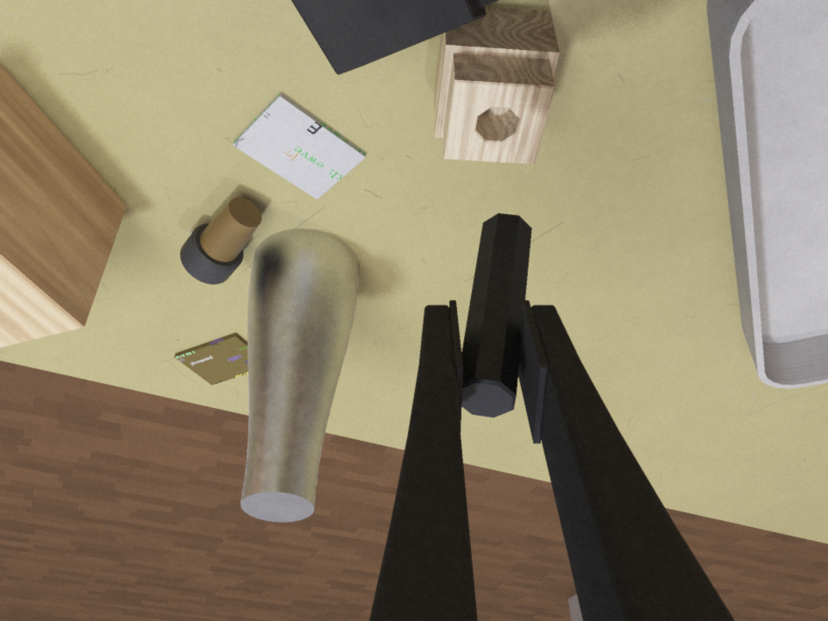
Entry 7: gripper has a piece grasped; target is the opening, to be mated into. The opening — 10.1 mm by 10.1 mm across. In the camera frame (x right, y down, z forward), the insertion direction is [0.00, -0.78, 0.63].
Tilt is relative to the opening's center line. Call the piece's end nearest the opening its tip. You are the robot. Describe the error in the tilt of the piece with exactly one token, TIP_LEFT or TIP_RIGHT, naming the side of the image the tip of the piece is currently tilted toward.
TIP_RIGHT

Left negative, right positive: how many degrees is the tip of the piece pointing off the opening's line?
8.7°

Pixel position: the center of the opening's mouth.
(497, 125)

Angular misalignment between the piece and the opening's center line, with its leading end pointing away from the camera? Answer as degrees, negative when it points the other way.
6.0

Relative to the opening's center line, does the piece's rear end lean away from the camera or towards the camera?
towards

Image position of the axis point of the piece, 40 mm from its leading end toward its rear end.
(486, 387)

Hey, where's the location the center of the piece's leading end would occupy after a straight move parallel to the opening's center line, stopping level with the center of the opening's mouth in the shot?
(492, 103)

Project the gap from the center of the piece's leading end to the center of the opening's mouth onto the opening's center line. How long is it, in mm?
42.6 mm

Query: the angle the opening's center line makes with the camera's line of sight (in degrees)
38.0°

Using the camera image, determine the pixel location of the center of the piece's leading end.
(506, 231)

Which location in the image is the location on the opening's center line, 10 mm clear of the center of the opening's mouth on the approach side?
(500, 151)

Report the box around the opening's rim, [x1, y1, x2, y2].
[475, 107, 518, 142]

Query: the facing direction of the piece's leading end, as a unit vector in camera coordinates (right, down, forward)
[0.17, -0.72, 0.68]

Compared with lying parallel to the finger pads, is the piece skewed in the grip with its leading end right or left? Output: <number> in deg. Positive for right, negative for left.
9.6

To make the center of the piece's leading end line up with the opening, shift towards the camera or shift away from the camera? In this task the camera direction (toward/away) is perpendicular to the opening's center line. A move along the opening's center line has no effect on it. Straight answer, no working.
away
